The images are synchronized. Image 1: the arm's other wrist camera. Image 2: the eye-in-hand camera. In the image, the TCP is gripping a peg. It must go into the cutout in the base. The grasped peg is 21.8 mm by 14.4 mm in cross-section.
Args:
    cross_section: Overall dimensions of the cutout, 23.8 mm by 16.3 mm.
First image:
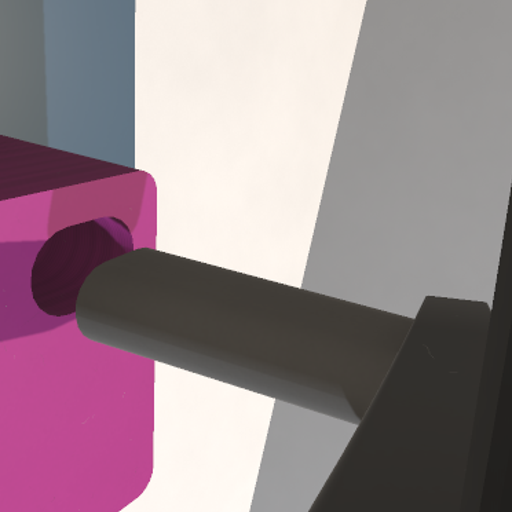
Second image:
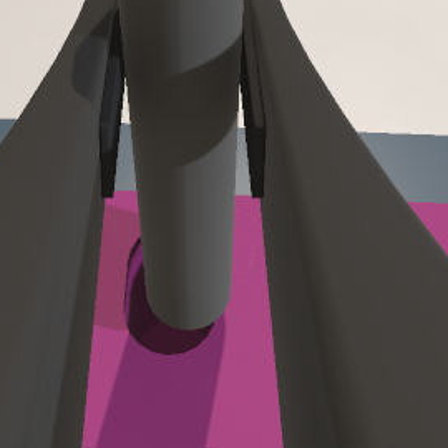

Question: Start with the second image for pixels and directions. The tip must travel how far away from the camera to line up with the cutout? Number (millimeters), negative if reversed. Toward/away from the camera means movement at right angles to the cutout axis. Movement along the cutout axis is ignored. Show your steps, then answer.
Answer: The second image: tip at [188, 265], cutout at [171, 285]
The first image: tip at [123, 293], cutout at [86, 265]
Let g be the gap along the axis, d the offset away from the second image's camera, and s the offset to the right in the second image
s ≈ 3.0 mm
In the second image it looks 3.2 mm out along the axis: 0.41 g + 0.91 d - 0.02 s = 3.2
In the first image it looks 7.2 mm out along the axis: 0.75 g + 0.56 d + 0.34 s = 7.2
Solving: g = 8.4 mm, d = -0.2 mm
Answer: 0.2
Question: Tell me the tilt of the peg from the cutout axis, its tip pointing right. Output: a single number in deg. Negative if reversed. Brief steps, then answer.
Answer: Tip at [188, 265]
50 mm back along its center line: [183, 94]
If it were straight, that would be at [189, 95]
The difference has a component of 6.0 px left
At about 7.38 px/mm, that's 6.0 / 7.38 = 0.8 mm
Its rear end leans asin(0.8 / 50) = 1° that way, so its tip points right
Answer: 1
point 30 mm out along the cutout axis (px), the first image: [227, 308]
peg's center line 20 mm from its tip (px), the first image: [218, 320]
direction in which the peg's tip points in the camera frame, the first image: [-0.93, -0.23, 0.30]
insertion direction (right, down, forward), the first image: [-0.92, -0.24, 0.29]
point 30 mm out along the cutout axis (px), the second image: [169, 200]
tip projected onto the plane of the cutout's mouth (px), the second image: [188, 287]
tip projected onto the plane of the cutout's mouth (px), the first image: [85, 281]
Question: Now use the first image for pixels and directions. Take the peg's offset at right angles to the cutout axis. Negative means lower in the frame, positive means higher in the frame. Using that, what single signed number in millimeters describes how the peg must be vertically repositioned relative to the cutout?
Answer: +2.7 mm
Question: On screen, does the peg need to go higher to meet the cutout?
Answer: Yes
